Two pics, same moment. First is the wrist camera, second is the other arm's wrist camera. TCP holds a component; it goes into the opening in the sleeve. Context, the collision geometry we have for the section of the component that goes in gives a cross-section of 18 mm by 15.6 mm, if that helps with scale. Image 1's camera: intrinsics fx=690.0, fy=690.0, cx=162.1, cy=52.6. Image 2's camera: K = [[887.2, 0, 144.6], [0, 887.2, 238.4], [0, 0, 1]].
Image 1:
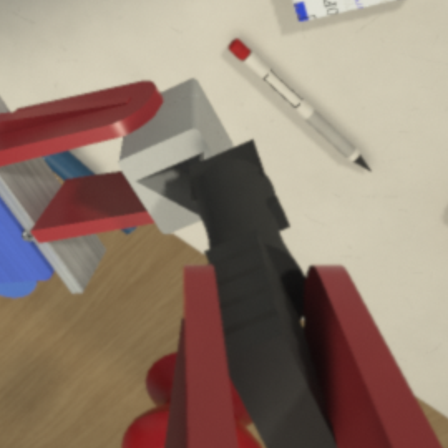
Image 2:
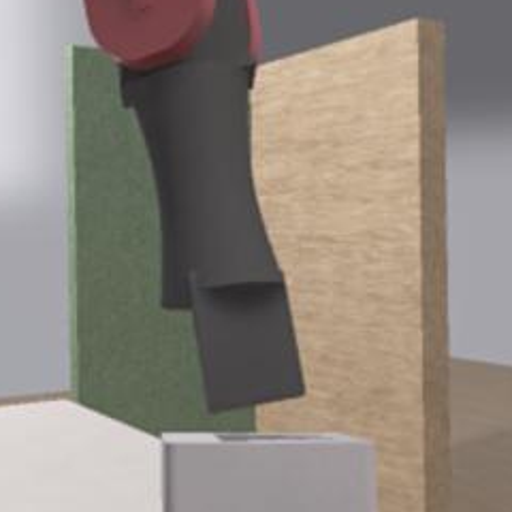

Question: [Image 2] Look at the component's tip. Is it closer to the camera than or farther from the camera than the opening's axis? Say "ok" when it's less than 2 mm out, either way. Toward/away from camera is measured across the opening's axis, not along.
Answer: farther

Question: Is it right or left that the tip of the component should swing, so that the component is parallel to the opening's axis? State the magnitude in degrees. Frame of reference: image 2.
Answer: 9° left
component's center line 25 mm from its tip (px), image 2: (216, 253)
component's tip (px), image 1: (228, 168)
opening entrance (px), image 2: (259, 437)
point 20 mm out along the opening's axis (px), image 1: (178, 231)
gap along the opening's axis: 4.0 mm
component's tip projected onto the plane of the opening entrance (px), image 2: (241, 432)
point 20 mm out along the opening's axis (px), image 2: (256, 295)

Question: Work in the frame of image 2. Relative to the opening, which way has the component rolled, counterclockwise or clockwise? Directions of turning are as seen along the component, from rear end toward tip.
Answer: clockwise

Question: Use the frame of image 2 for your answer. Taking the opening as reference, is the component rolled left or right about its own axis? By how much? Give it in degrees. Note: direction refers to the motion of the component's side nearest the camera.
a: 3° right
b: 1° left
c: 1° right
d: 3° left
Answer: d

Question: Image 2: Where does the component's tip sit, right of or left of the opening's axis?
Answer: left

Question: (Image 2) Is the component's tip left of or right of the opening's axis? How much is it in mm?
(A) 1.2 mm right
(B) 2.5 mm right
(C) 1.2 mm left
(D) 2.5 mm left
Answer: D
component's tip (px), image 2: (241, 406)

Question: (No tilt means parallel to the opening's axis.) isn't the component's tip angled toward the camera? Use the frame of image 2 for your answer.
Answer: yes

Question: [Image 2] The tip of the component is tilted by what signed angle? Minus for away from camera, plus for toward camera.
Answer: +5°
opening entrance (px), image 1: (179, 183)
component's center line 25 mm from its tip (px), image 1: (238, 214)
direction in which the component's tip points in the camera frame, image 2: [0.14, 0.95, -0.27]
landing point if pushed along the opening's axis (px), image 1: (227, 160)

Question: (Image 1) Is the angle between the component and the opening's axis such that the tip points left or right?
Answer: left
